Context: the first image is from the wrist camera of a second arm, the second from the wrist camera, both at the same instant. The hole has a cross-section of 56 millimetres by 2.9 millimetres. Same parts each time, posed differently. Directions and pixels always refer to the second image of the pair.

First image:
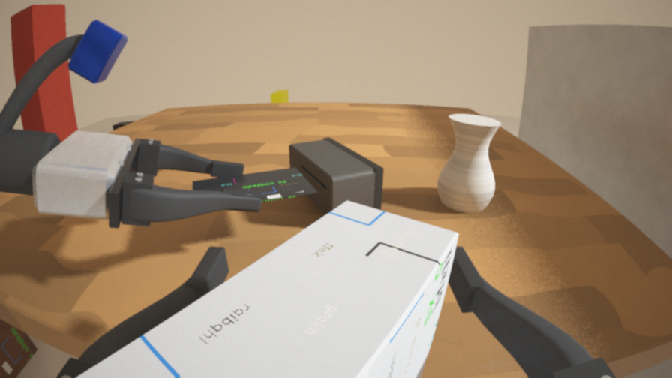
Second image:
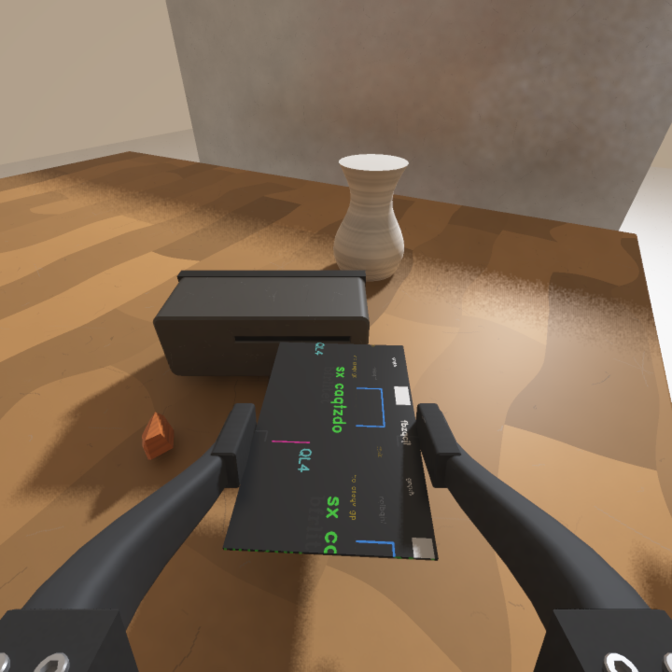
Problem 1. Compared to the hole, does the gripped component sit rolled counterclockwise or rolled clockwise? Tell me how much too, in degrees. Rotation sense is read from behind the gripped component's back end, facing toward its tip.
0.0°

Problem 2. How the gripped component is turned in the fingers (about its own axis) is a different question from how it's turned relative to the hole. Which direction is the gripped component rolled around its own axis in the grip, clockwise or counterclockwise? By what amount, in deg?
0.0°

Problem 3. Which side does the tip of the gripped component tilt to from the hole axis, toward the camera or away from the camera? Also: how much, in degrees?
1.2° away

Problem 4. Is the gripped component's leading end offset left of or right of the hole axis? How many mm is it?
22.7 mm right
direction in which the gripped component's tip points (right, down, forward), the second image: [0.05, -0.59, 0.80]

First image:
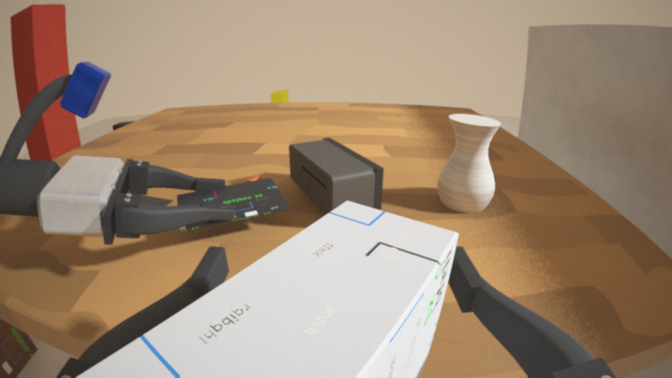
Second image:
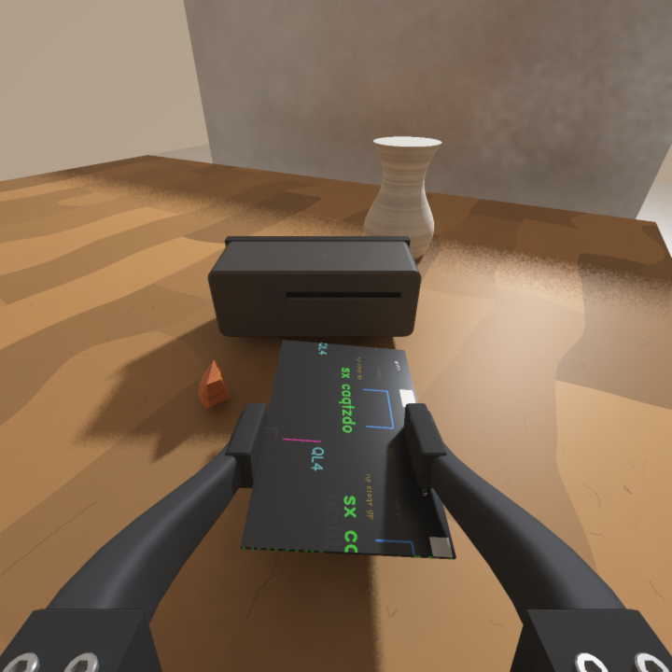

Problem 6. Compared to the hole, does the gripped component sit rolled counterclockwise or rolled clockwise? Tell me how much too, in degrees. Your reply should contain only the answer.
6.0° clockwise

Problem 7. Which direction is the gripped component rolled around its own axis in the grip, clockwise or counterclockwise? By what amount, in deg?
6.0° clockwise

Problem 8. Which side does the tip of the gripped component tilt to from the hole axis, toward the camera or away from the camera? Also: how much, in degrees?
0.0°

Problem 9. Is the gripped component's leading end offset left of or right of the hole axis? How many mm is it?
0.6 mm left
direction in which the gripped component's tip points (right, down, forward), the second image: [0.00, -0.58, 0.81]

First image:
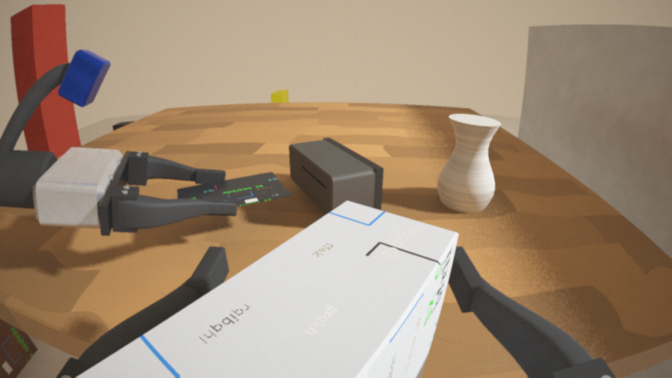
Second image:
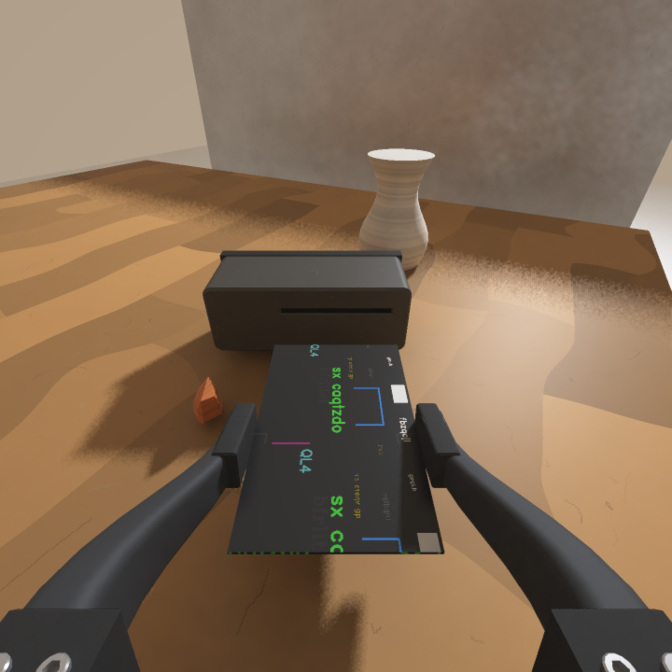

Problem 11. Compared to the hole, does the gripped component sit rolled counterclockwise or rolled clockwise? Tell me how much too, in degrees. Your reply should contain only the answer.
0.0°

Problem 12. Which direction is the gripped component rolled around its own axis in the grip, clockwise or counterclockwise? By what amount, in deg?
0.0°

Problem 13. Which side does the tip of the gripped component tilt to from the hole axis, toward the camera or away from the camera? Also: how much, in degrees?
0.0°

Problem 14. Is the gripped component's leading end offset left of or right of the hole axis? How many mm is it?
0.0 mm
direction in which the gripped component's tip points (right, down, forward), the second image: [0.00, -0.58, 0.81]

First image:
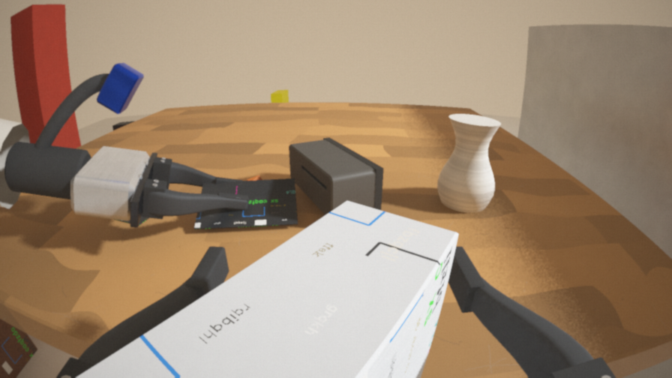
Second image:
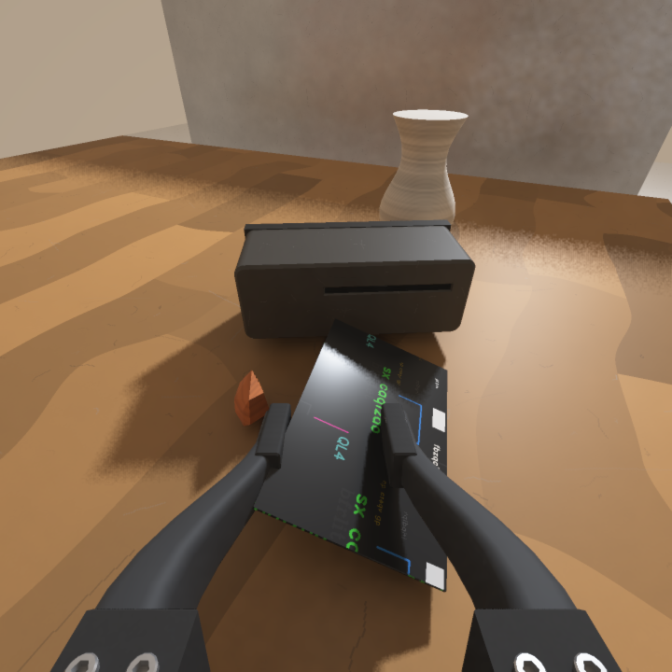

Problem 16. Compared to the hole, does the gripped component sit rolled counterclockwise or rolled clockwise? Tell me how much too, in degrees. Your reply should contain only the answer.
20.7° clockwise

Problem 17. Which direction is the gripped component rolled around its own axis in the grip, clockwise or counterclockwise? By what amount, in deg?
20.9° clockwise

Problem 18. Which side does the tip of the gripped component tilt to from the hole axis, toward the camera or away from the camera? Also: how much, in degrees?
6.5° away

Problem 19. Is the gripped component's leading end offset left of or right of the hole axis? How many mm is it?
6.0 mm left
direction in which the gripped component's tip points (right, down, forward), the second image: [0.24, -0.59, 0.77]
